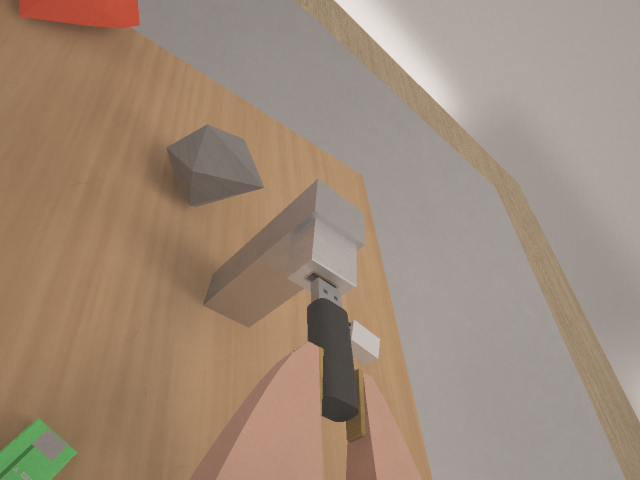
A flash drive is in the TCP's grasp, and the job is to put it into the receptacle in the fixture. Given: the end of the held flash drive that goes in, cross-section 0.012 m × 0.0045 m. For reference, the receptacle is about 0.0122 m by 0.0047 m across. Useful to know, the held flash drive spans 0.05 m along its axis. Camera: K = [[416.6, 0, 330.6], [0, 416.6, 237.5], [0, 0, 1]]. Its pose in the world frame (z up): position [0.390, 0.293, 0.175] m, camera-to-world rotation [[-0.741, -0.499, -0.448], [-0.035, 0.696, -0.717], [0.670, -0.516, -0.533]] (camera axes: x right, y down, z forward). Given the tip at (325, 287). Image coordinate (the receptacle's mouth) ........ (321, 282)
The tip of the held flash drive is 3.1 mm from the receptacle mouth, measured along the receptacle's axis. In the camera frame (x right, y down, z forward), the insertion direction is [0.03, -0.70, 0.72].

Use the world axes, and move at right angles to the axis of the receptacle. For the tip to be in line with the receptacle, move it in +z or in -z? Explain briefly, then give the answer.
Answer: Move right ≈ -1.7 mm, along [-0.78, 0.00, 0.63]
Move away from the camera ≈ 1.1 mm, along [-0.63, 0.00, -0.78]
z: -1.7 × 0.63 + 1.1 × -0.78 = -1.9 mm
Answer: -z

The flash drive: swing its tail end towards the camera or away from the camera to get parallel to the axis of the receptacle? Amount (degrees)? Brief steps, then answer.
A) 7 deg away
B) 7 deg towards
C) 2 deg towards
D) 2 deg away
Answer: Tip at (325, 287)
30 mm back along its center line: (330, 352)
If it were straight, that would be at (321, 358)
The difference has a component of 5.8 px towards the camera
At about 1.6 px/mm, that's 5.8 / 1.6 = 3.6 mm
Its tail end leans asin(3.6 / 30) = 7° that way, so its tip points away from the camera
Answer: A

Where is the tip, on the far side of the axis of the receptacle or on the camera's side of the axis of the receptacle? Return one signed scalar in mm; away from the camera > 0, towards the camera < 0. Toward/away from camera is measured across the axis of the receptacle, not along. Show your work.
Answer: Tip at (325, 287), receptacle at (321, 282)
Gap along the axis ≈ 3.1 mm
Pushed straight in, it lands at (326, 281)
Its miss has a component of 1.8 px towards the camera
Scale that way ≈ 1.66 px/mm
Offset = 1.8 / 1.66 = 1.1 mm
Answer: -1.1

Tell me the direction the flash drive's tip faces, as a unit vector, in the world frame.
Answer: [-0.01, -0.99, -0.15]

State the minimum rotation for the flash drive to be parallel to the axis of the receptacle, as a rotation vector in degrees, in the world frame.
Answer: [-9, 0, 0]
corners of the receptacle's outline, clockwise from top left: (305, 278), (313, 272), (337, 286), (329, 292)
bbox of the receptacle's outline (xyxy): [305, 272, 337, 292]
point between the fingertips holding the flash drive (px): (334, 361)
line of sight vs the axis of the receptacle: 50 deg
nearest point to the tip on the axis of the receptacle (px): (321, 288)
